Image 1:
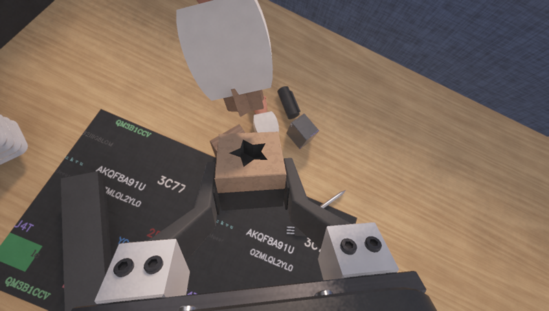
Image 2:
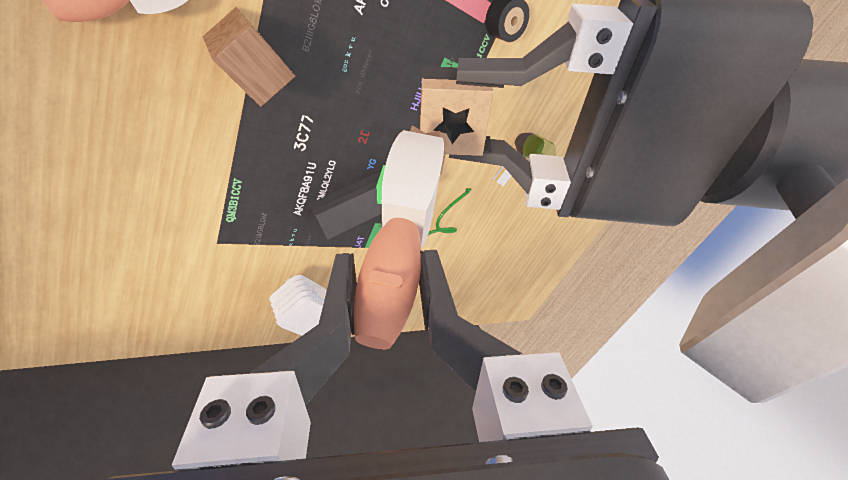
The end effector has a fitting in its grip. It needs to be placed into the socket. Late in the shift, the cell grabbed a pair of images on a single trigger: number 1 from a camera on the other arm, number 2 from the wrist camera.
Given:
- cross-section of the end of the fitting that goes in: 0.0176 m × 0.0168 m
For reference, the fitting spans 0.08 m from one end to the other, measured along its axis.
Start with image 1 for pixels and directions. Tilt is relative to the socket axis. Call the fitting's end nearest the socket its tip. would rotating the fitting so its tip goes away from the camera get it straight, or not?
yes
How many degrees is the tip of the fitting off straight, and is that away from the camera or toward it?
10.2°, toward the camera
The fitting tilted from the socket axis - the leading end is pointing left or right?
right
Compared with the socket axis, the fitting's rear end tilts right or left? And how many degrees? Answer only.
13.0° left
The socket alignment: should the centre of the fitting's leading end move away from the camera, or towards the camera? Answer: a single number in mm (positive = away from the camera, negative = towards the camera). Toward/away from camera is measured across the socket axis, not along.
-12.5
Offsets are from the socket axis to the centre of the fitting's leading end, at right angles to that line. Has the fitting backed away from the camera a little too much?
Yes
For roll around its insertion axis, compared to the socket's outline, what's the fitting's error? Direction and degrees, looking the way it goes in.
Clockwise 3.7°
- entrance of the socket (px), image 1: (249, 152)
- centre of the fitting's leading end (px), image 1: (247, 107)
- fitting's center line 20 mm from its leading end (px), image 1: (234, 61)
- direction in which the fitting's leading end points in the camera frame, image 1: [0.21, 0.79, 0.57]
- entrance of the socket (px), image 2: (454, 124)
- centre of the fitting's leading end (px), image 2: (424, 142)
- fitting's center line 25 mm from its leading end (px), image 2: (412, 191)
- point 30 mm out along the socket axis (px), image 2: (459, 165)
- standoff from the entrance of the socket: 15.4 mm
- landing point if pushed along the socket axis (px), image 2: (424, 123)
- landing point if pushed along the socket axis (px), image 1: (249, 134)
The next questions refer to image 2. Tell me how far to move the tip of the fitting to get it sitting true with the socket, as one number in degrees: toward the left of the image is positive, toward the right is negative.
11.5°
